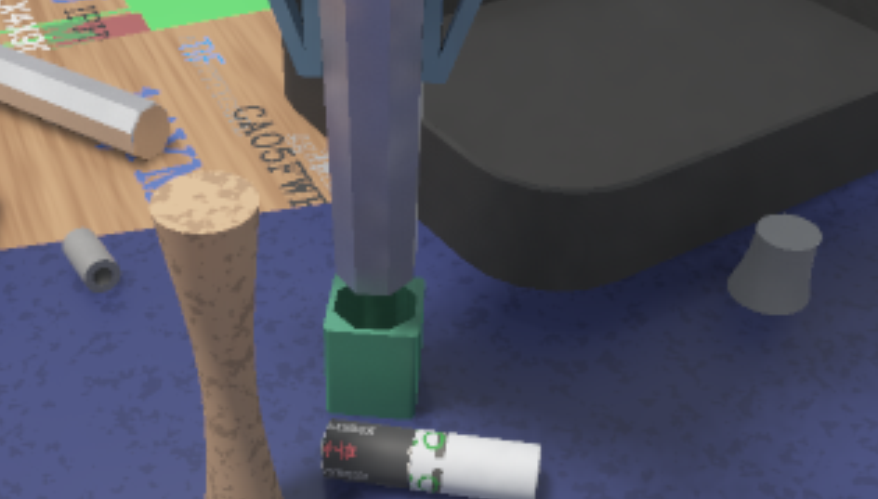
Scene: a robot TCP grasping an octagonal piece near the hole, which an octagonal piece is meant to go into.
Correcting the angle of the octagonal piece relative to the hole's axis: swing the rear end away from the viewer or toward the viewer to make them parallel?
away

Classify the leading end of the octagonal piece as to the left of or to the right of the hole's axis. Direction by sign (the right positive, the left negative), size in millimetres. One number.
0

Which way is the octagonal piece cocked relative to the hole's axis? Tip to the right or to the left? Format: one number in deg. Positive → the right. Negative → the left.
1

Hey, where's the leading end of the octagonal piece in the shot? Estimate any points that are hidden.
[376, 266]

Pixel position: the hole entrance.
[375, 303]

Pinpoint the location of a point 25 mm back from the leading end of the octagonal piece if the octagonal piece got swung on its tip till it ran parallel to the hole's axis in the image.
[377, 172]

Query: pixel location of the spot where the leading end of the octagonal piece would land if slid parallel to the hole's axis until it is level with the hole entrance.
[375, 302]
